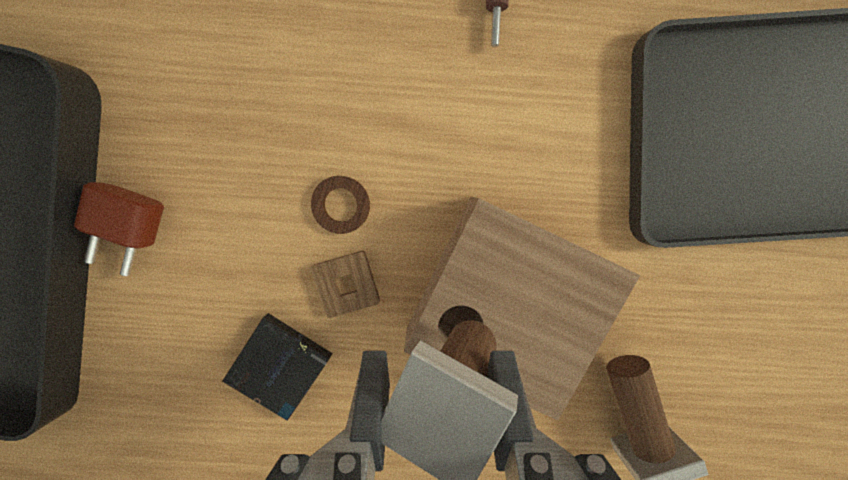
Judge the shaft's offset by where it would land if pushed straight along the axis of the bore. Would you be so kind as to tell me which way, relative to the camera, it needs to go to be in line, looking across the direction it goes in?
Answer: Toward the camera
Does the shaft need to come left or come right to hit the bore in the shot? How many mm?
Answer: Left, 3 mm
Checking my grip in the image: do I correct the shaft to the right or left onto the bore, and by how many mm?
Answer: Left, 3 mm
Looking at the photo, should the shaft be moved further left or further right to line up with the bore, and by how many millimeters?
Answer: Further left, 3 mm
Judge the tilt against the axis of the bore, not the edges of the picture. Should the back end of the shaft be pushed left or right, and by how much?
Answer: Right, 16°
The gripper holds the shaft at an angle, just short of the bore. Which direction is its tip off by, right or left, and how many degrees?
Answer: Right, 16 degrees
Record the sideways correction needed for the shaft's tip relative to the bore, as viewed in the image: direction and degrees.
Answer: Left, 16°
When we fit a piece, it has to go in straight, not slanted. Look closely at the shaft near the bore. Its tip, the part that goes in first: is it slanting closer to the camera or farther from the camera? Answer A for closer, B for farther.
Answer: B
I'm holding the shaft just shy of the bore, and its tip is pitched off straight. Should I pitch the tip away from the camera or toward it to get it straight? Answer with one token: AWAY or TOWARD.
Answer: TOWARD
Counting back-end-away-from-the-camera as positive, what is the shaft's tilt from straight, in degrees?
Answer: -5 degrees
